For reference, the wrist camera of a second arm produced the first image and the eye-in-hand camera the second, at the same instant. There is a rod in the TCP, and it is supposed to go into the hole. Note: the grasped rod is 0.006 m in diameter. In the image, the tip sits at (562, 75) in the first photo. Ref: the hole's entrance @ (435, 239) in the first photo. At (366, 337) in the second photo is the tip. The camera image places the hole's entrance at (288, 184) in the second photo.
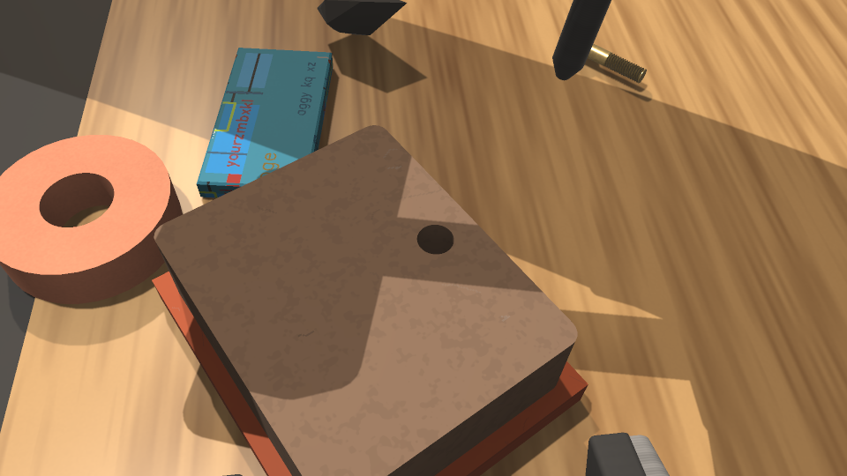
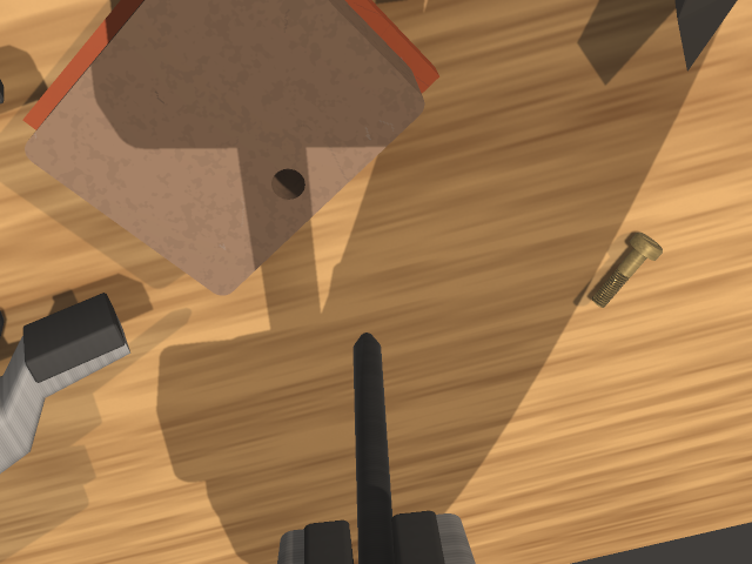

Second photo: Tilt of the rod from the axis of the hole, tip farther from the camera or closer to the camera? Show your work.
Tip at (366, 337)
50 mm back along its center line: (376, 545)
If it were straight, that would be at (389, 525)
The difference has a component of 20.7 px farther from the camera
At about 4.15 px/mm, that's 20.7 / 4.15 = 5.0 mm
Its tail end leans asin(5.0 / 50) = 6° that way, so its tip points closer to the camera
So: closer
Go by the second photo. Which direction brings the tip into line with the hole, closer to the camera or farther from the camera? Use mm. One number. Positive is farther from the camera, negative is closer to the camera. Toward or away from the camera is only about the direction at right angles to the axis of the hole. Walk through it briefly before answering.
The second photo: tip at (366, 337), hole at (288, 184)
The first photo: tip at (562, 75), hole at (435, 239)
Let g be the gap along the axis, d the offset away from the second photo's camera, and s the offset to the right in the second photo
s ≈ 15.6 mm
In the second photo it looks 31.7 mm out along the axis: 0.42 g + 0.9 d - 0.09 s = 31.7
In the first photo it looks 32.4 mm out along the axis: 0.6 g - 0.04 d + 0.8 s = 32.4
Solving: g = 34.6 mm, d = 20.6 mm
So: -20.6
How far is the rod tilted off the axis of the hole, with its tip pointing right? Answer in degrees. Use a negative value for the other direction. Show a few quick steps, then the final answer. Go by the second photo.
Tip at (366, 337)
50 mm back along its center line: (376, 545)
If it were straight, that would be at (389, 525)
The difference has a component of 13.4 px left
At about 6.22 px/mm, that's 13.4 / 6.22 = 2.2 mm
Its tail end leans asin(2.2 / 50) = 3° that way, so its tip points right
So: 3
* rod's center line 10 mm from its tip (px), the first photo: (579, 33)
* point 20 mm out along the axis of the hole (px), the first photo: (440, 177)
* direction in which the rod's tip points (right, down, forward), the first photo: [-0.13, 0.55, 0.83]
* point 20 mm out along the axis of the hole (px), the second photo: (287, 224)
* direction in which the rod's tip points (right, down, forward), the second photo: [-0.04, -0.62, 0.79]
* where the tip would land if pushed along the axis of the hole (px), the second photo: (356, 255)
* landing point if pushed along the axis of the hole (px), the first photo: (532, 195)
